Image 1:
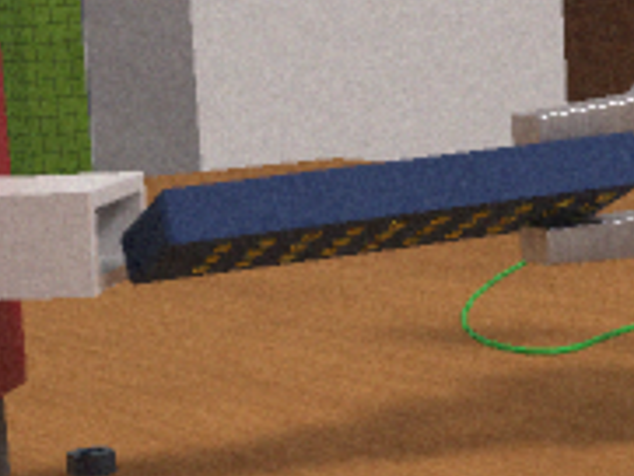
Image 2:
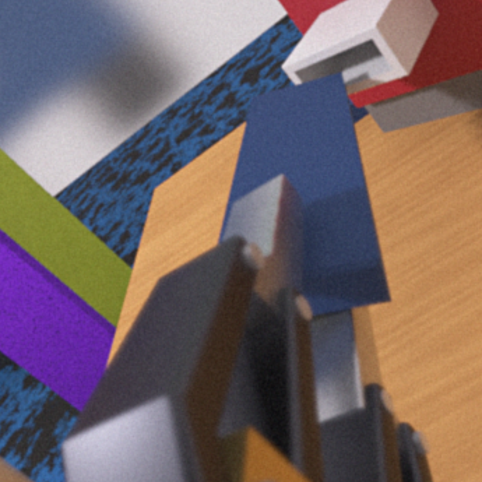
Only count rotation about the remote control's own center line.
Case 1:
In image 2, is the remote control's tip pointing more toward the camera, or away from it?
away

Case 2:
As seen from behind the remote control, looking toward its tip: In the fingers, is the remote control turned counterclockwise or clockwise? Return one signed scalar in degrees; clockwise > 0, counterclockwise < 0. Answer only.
19
